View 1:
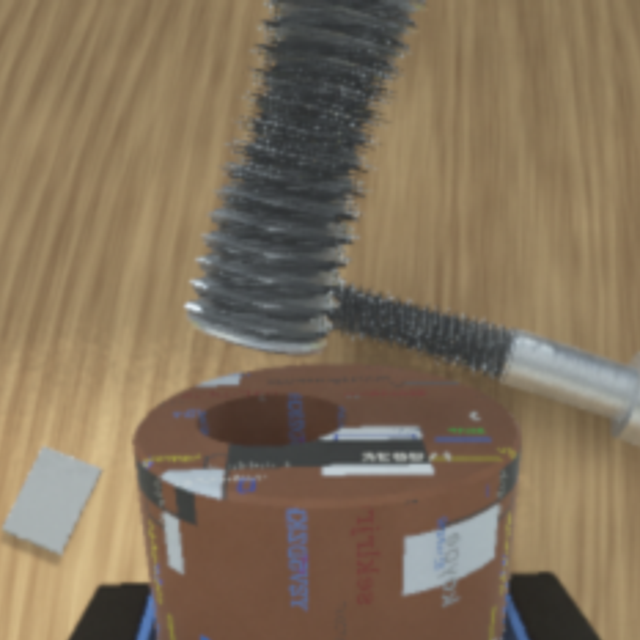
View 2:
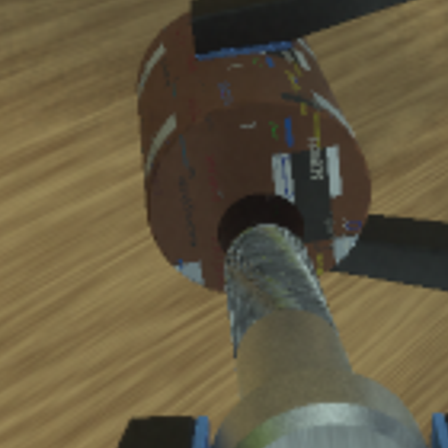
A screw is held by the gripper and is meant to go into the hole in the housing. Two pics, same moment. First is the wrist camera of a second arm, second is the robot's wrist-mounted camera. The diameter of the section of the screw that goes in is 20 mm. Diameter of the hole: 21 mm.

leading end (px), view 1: (255,332)
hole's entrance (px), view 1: (271,418)
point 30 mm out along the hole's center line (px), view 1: (263,202)
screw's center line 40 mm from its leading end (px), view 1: (333,44)
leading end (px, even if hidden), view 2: (266,264)
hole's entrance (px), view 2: (261,231)
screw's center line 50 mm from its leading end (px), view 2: (284,337)
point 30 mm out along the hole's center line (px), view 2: (279,299)
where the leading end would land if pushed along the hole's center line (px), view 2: (259,238)
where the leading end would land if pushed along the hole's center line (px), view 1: (259,416)
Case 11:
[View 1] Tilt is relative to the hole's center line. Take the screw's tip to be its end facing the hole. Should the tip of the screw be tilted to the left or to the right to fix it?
The tip should be tilted to the right.
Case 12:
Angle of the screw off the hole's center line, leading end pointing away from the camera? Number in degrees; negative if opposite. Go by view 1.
-1
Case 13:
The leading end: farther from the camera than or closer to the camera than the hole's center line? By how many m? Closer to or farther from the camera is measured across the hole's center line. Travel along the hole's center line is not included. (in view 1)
farther, 0.001 m
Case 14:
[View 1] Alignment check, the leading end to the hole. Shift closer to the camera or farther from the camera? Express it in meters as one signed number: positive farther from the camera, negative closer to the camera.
-0.001
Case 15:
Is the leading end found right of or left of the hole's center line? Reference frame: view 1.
left
